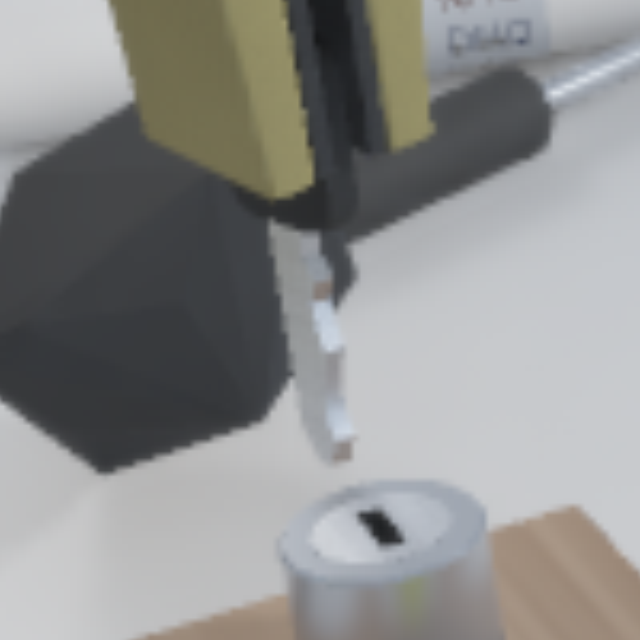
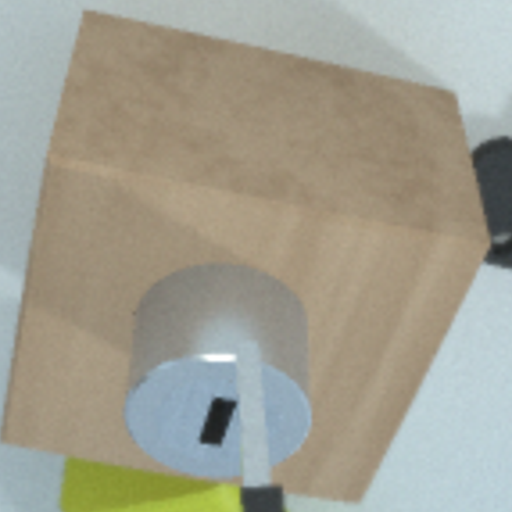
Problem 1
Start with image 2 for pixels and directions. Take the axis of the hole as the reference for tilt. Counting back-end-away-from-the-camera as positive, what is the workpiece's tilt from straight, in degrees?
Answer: -5 degrees

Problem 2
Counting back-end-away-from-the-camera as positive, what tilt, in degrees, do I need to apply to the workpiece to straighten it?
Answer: 5 degrees

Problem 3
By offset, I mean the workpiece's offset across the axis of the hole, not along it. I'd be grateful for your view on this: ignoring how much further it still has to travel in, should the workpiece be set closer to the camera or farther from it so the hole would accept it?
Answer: farther

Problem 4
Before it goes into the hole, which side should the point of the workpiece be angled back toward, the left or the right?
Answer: It should be angled back toward the right.

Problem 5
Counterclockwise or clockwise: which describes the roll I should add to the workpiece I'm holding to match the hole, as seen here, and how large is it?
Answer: Clockwise, 15°.

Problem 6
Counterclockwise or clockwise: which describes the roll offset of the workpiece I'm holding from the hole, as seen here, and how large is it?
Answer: Counterclockwise, 15°.

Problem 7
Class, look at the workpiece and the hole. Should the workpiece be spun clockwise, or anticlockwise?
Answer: clockwise

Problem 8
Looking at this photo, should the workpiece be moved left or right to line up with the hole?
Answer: It should be moved left.

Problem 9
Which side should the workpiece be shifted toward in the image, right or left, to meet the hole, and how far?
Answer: Left, 3 mm

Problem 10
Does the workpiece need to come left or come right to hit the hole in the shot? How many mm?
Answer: Left, 3 mm
